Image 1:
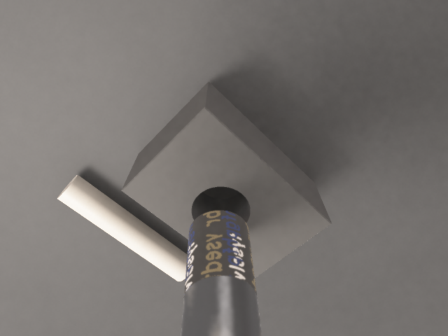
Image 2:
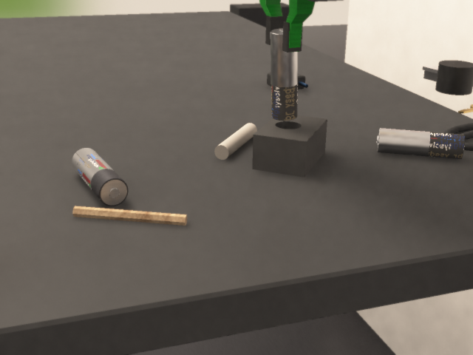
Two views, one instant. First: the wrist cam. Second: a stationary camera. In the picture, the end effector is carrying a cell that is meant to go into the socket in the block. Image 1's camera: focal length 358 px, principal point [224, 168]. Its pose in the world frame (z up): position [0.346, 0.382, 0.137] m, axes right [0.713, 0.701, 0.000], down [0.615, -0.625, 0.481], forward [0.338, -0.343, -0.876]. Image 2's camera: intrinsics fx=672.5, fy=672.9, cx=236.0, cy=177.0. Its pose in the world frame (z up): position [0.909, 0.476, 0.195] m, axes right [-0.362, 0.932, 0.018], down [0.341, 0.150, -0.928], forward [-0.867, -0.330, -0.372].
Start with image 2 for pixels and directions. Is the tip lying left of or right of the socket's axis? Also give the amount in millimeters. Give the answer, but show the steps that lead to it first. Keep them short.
Tip at [284, 116], socket at [288, 125]
Gap along the axis ≈ 7.5 mm
Pushed straight in, it lands at [284, 125]
Its miss has a component of 4.2 px left
Scale that way ≈ 1.22 px/mm
Offset = 4.2 / 1.22 = 3.4 mm
=> 3.4 mm left

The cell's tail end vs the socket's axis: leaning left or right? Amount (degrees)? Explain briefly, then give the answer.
Tip at [284, 116]
50 mm back along its center line: [283, 56]
If it were straight, that would be at [287, 55]
The difference has a component of 3.2 px left
At about 1.27 px/mm, that's 3.2 / 1.27 = 2.5 mm
Its tail end leans asin(2.5 / 50) = 3° that way, so its tip points right
=> 3 deg left

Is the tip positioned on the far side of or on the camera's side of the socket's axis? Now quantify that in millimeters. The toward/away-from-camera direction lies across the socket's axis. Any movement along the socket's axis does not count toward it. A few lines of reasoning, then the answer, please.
Image 2: tip at [284, 116], socket at [288, 125]
Image 1: tip at [218, 232], socket at [220, 211]
Let g be the gap along the axis, d the offset away from image 2's camera, and s the offset to the right in image 2
s ≈ -3.5 mm
In image 2 it looks 6.9 mm out along the axis: 0.95 g + 0.3 d = 6.9
In image 1 it looks -0.6 mm across the axis (right is positive): -0.89 d + 0.46 s = -0.6
Solving: g = 7.6 mm, d = -1.1 mm
=> 1.1 mm to the camera's side

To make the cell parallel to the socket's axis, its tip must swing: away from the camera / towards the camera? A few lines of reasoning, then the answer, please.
If it were straight, the cell would be seen about 73° from end-on
It's seen about 70° from end-on
Its tail end leans 73 - 70 = 3° towards the camera, so its tip points away from the camera
=> towards
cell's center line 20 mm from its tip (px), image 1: [220, 278]
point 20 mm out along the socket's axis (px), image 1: [220, 248]
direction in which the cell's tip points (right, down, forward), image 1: [-0.03, -0.54, 0.84]
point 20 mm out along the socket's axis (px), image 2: [289, 101]
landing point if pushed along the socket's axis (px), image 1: [219, 219]
